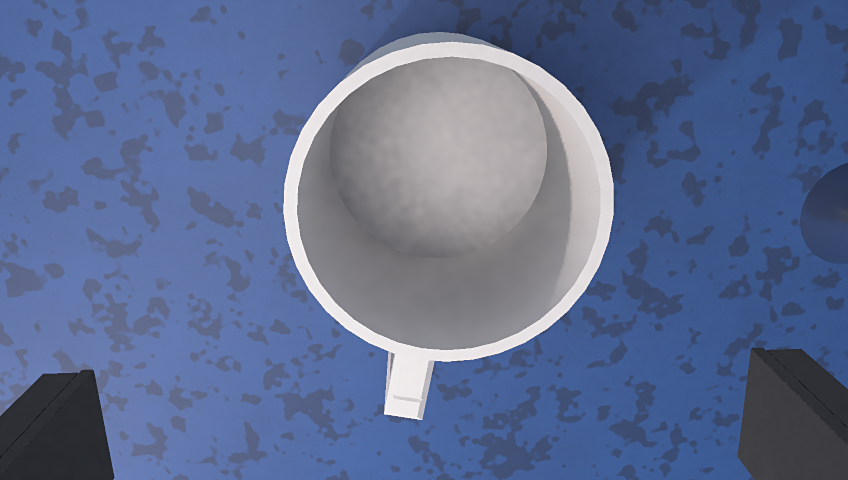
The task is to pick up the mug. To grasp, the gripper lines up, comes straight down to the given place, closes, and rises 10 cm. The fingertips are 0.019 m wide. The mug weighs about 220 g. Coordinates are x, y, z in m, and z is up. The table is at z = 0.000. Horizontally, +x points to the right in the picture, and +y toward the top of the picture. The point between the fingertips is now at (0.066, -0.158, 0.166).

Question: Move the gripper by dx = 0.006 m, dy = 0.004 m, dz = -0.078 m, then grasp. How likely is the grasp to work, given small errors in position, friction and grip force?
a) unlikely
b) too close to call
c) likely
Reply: a
